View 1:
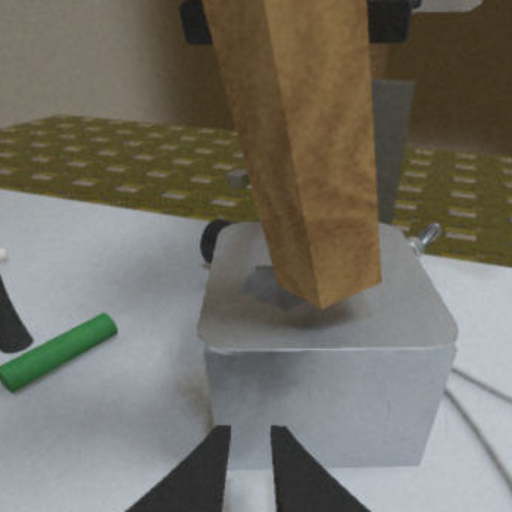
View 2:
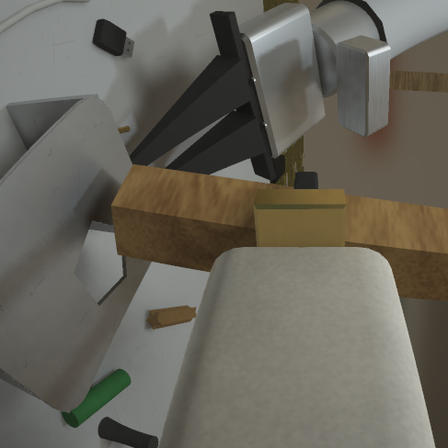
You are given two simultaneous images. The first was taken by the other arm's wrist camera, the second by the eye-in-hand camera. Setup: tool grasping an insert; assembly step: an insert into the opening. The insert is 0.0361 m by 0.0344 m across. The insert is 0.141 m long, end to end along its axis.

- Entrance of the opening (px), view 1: [283, 283]
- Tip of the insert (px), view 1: [330, 273]
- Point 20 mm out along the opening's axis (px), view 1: [284, 235]
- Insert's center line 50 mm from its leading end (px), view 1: [306, 121]
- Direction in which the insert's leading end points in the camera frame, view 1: [0.19, 0.69, 0.70]
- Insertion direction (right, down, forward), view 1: [-0.02, 0.78, 0.62]
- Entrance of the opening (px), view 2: [104, 261]
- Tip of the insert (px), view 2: [130, 210]
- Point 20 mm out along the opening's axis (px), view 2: [141, 267]
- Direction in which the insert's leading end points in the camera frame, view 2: [-0.99, -0.14, -0.03]
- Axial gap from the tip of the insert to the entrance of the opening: 13 mm
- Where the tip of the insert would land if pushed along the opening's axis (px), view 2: [106, 208]
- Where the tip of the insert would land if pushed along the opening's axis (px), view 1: [327, 304]

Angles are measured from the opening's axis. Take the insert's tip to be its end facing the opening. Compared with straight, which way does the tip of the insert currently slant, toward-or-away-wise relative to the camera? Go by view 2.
Toward the camera

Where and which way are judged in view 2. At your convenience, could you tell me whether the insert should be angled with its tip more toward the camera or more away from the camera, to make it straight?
Away

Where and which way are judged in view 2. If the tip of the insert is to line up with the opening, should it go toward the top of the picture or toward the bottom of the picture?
Down

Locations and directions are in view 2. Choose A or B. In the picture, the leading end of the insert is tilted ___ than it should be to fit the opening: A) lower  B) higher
B

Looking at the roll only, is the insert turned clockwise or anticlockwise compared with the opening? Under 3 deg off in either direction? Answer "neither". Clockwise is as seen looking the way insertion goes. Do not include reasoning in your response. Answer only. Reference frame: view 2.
Clockwise

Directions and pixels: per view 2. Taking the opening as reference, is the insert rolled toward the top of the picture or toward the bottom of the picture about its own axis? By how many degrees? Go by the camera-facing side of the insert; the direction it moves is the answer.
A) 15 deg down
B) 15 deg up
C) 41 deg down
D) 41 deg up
B

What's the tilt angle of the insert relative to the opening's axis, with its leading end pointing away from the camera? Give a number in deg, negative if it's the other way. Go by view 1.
7

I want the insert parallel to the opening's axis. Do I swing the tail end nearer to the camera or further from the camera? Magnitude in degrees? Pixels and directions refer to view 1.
Further, 7 deg

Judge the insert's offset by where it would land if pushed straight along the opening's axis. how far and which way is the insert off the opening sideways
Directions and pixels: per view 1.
17 mm right

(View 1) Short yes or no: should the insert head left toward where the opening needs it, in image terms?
Yes
